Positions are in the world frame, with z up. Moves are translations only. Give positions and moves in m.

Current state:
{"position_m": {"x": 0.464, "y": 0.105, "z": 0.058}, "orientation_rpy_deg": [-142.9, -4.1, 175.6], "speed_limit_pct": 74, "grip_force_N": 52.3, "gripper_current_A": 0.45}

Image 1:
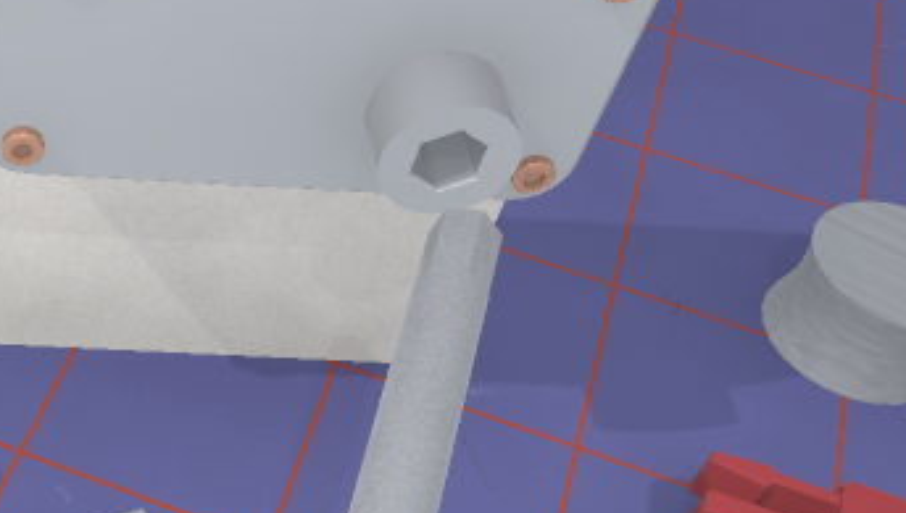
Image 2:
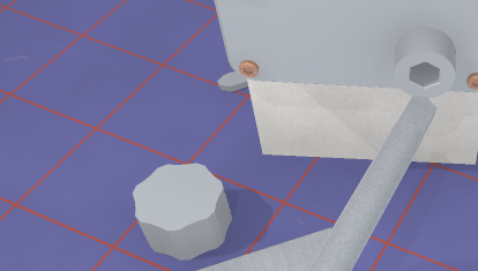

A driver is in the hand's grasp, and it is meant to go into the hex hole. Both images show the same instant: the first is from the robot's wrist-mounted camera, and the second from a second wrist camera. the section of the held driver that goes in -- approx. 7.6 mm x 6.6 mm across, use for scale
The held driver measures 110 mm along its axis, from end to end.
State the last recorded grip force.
52.3 N
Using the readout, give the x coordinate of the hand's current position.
0.464
